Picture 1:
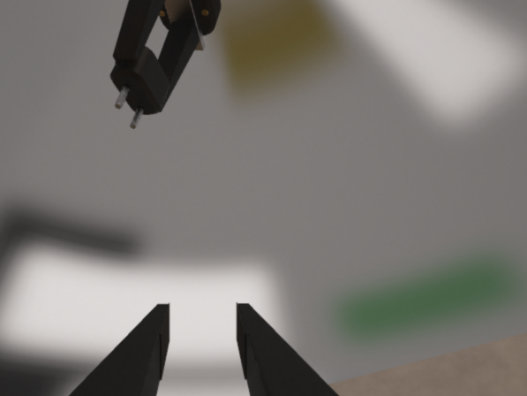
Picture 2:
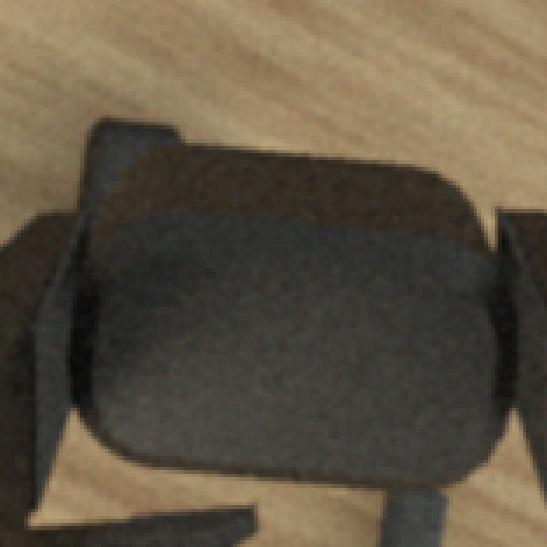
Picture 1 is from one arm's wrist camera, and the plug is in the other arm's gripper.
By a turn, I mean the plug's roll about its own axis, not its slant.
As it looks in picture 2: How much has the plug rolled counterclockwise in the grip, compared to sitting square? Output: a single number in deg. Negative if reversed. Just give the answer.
-6
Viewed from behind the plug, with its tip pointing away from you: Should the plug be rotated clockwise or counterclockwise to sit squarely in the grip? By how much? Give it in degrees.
Counterclockwise, 6°
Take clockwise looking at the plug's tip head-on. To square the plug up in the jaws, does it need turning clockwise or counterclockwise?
Clockwise
